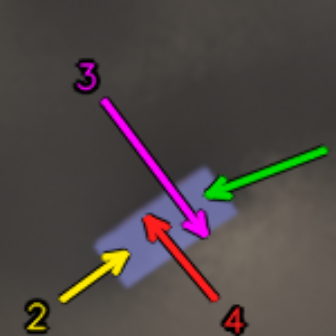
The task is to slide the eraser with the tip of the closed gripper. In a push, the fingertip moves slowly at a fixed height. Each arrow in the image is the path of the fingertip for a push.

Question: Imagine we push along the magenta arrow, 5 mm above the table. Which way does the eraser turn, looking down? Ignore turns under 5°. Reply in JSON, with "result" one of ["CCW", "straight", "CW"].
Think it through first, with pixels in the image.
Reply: The push goes from (104, 101) to (204, 233).
In the image, it goes mostly down.
The center of mass is at (165, 226).
The push's line passes right of the center of mass.
Pushing down, right of the center of mass, turns it clockwise.
Answer: {"result": "CW"}
